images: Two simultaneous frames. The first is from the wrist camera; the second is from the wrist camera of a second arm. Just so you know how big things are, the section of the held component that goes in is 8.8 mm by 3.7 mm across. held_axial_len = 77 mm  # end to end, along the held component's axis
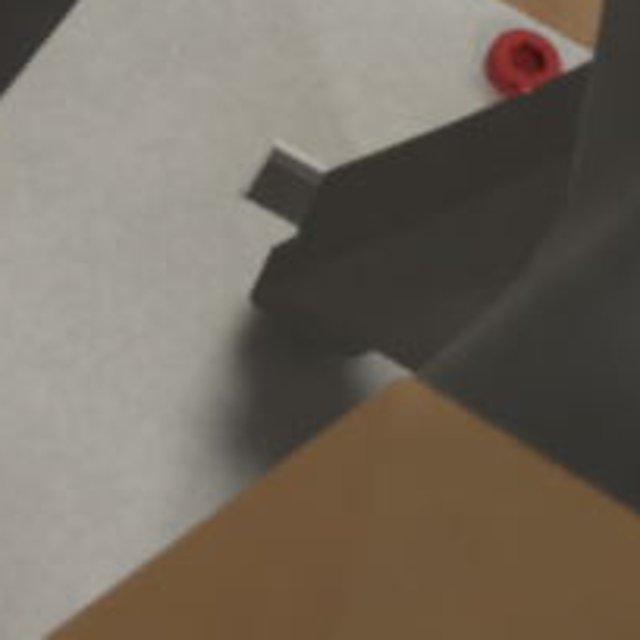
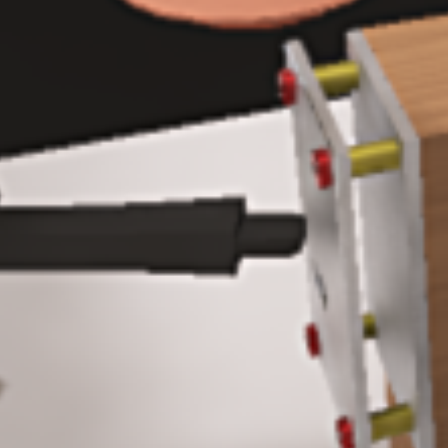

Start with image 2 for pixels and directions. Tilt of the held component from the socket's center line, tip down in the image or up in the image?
down

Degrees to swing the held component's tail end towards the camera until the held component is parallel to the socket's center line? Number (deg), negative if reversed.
14

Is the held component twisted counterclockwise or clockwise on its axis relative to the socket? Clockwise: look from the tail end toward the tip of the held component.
counterclockwise

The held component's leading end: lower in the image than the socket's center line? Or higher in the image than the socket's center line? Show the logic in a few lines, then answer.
Tip at [304, 234], socket at [319, 283]
Gap along the axis ≈ 1.3 mm
Pushed straight in, it lands at [312, 233]
Its miss has a component of 50.9 px up in the image
Scale that way ≈ 5.89 px/mm
Offset = 50.9 / 5.89 = 8.6 mm
=> higher

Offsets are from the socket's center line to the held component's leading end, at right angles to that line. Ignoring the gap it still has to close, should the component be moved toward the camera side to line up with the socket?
No

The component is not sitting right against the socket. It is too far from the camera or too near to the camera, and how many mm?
Too near to the camera, by 3.2 mm.
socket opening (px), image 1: [320, 200]
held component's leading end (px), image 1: [300, 309]
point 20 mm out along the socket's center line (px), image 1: [394, 58]
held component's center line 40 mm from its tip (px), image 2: [52, 237]
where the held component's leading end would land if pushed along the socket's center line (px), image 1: [295, 317]

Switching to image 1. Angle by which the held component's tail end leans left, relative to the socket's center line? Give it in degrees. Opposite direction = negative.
-18

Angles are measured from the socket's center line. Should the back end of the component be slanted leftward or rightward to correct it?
It should be slanted leftward.
